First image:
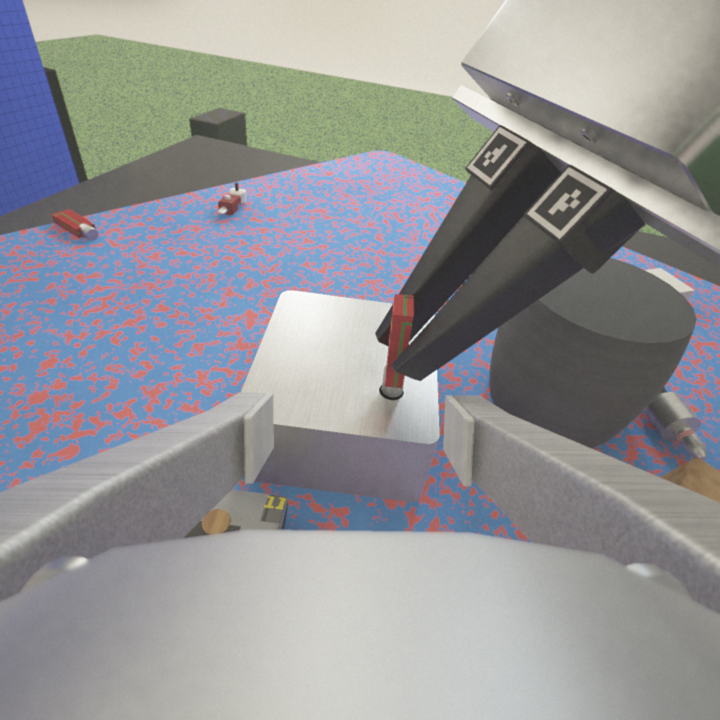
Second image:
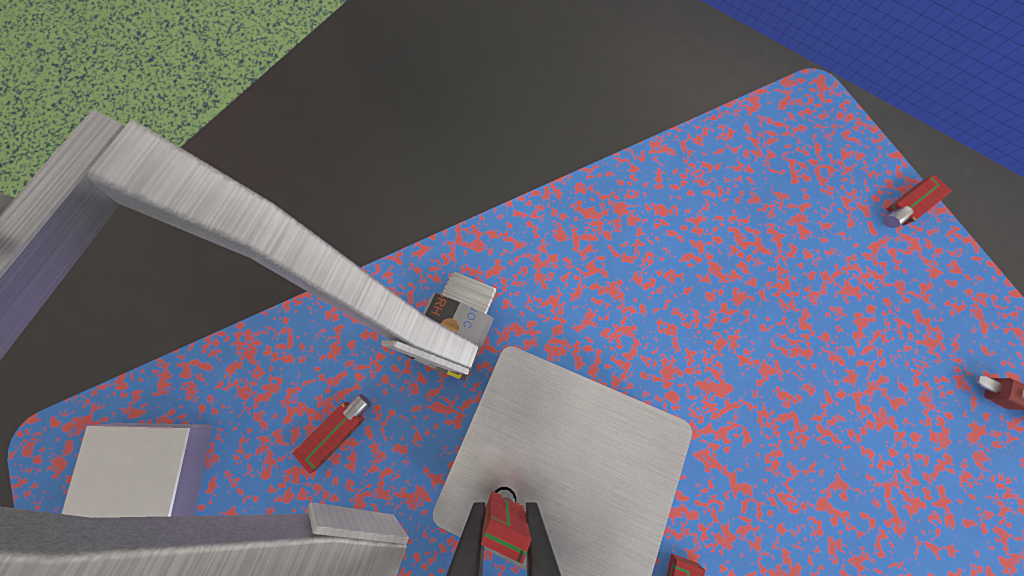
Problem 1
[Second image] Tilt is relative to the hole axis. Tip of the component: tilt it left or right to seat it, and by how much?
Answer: Right by 2°

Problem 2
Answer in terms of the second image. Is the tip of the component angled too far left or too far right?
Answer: Too far left

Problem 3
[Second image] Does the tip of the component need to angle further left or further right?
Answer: Further right
